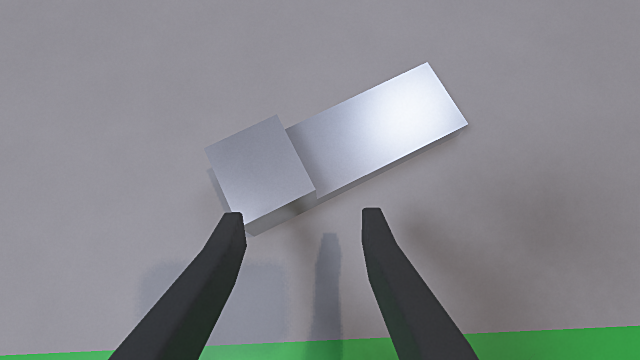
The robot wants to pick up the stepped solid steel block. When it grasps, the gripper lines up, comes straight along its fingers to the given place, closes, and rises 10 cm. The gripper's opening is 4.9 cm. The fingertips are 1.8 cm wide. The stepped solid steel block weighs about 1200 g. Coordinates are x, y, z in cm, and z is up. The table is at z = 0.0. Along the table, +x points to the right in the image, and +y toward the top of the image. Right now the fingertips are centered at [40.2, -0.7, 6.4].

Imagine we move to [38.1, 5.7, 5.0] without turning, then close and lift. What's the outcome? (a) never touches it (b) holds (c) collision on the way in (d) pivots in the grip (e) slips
a

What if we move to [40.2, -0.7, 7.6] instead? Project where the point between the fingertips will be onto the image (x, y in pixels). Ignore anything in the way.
[301, 224]

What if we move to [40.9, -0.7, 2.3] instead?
[321, 239]

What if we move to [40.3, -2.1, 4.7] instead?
[308, 264]

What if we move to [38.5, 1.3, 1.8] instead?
[278, 203]

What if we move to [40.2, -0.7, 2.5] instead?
[308, 239]

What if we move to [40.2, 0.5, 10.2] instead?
[296, 175]
